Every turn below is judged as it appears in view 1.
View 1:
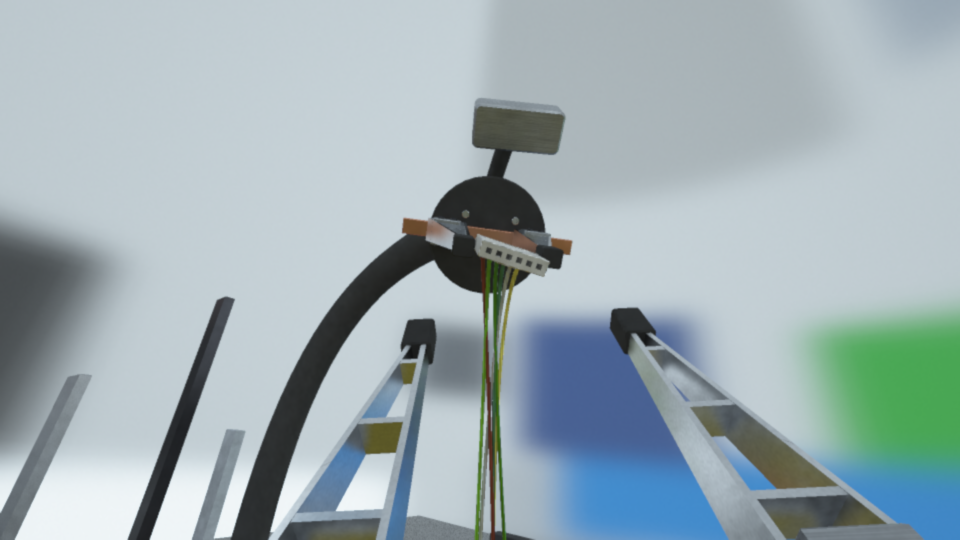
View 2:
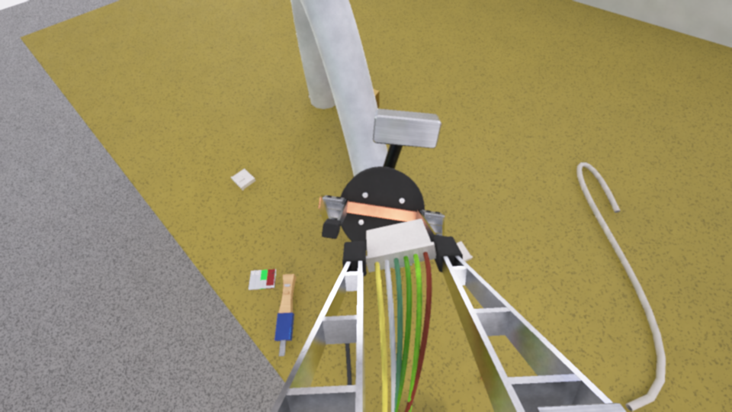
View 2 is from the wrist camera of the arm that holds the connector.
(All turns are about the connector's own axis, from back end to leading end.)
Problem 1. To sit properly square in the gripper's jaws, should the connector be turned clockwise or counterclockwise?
counterclockwise
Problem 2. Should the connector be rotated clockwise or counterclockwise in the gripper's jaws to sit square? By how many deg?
counterclockwise, 11°
